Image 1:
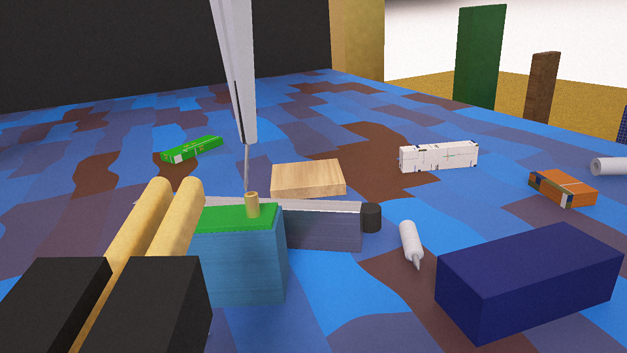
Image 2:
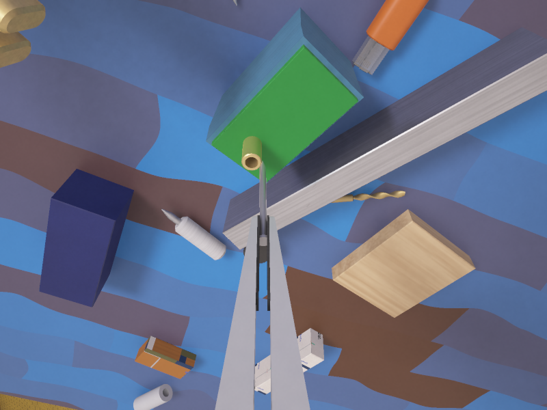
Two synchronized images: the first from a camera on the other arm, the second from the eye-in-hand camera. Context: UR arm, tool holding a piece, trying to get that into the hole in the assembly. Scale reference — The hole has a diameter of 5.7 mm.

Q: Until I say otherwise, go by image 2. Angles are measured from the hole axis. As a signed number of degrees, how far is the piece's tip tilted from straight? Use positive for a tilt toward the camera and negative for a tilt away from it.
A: +12°

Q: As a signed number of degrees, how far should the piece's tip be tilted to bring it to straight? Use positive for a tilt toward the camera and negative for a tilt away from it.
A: -12°

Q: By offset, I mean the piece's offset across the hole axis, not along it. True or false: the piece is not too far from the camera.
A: True

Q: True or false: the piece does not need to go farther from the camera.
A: False

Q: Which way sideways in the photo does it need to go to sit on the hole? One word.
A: left
